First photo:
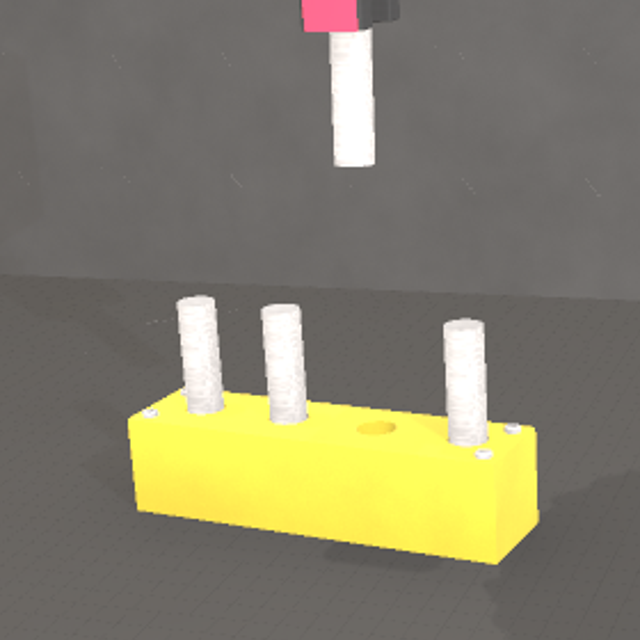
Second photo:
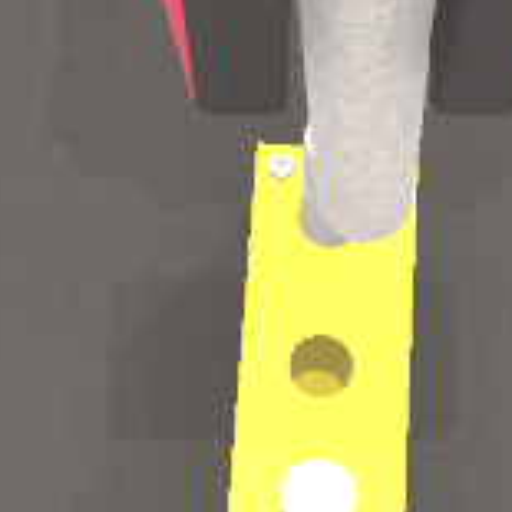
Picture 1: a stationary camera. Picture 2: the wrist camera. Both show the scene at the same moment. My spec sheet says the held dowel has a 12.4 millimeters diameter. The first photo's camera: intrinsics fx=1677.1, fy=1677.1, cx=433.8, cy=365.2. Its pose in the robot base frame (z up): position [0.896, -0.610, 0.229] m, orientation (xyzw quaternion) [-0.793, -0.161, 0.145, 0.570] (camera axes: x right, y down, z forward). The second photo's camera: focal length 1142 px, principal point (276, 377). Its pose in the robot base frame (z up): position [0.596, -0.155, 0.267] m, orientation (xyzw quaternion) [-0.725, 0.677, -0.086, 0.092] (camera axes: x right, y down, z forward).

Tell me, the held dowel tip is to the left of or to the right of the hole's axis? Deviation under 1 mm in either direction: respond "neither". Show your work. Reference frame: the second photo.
Leading end at (364, 197), hole at (321, 365)
Gap along the axis ≈ 86.8 mm
Pushed straight in, it lands at (332, 369)
Its miss has a component of 12.1 px to the right
Scale that way ≈ 4.94 px/mm
Offset = 12.1 / 4.94 = 2.4 mm
So: Right
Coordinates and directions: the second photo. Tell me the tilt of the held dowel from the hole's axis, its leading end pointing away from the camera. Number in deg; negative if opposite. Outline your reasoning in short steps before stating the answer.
If it were straight, the held dowel would be seen about 24° from end-on
It's seen about 23° from end-on
Its rear end leans 24 - 23 = 1° nearer to the camera, so its leading end points further from the camera
So: 1
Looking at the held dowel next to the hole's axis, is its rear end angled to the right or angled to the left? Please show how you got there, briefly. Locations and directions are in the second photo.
Leading end at (364, 197)
30 mm back along its center line: (366, 82)
If it were straight, that would be at (386, 81)
The difference has a component of 20.0 px to the left
At about 9.66 px/mm, that's 20.0 / 9.66 = 2.1 mm
Its rear end leans asin(2.1 / 30) = 4° that way, so its leading end points to the right
So: Left
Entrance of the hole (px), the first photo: (376, 428)
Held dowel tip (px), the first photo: (354, 164)
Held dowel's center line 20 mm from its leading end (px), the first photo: (352, 98)
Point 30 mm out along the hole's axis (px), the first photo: (371, 339)
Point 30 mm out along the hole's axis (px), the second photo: (327, 322)
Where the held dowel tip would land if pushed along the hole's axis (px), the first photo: (371, 430)
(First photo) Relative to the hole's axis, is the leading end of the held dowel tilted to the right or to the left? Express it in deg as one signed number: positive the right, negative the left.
-2
